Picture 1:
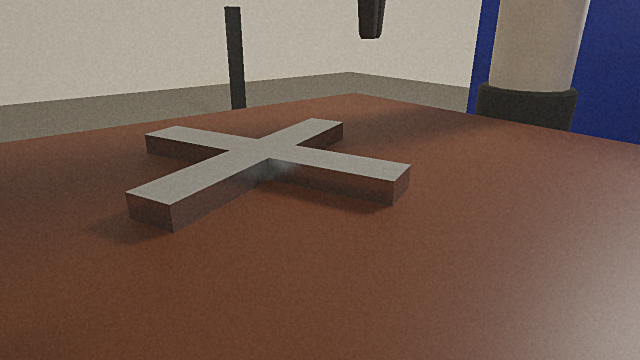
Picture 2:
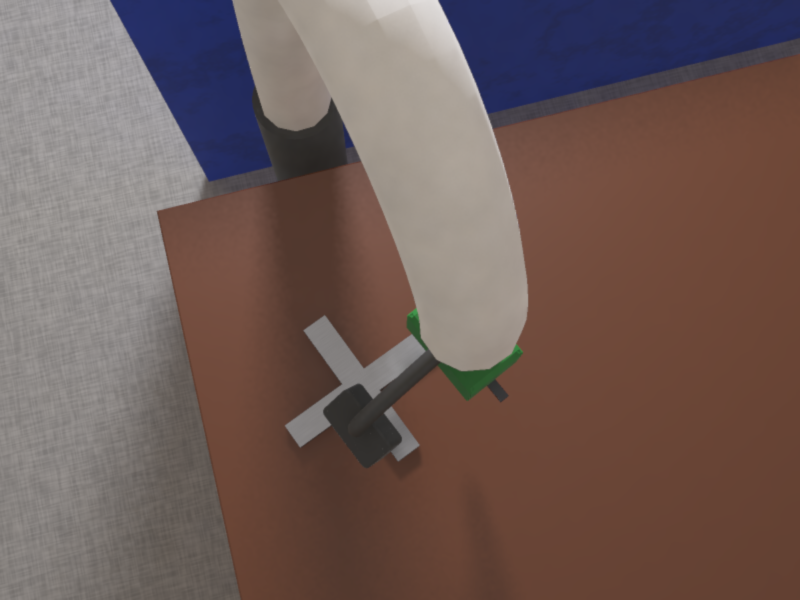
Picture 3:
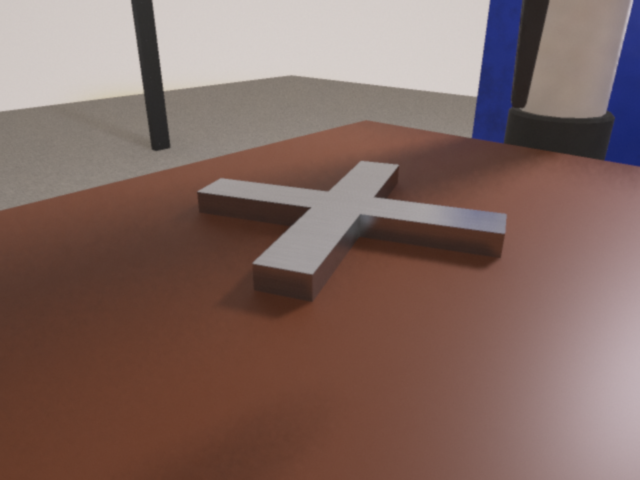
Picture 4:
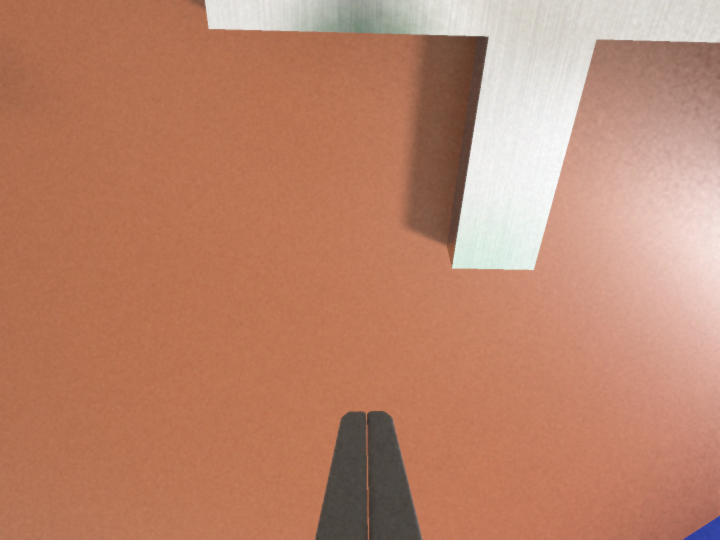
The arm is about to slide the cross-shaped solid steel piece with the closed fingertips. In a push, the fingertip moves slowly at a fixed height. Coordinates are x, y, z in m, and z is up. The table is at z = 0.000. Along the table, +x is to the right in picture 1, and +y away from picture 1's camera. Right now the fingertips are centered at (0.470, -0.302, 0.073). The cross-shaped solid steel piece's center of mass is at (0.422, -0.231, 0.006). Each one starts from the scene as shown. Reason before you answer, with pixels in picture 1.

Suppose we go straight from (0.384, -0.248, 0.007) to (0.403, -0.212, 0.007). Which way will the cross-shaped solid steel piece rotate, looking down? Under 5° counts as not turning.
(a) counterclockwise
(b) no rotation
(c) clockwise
Center of mass: (263, 158)
Path: (185, 167) to (235, 147)
Looking along the push, its line passes 0.026 m left of the center of mass.
Pushing on the left turns it clockwise.
Answer: c

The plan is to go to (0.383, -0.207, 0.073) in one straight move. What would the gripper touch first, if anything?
Path of the gripper's tip: (370, 38) to (194, 30)
Height above the table: 0.073 m to 0.073 m
Nothing is in the way.
Answer: Nothing
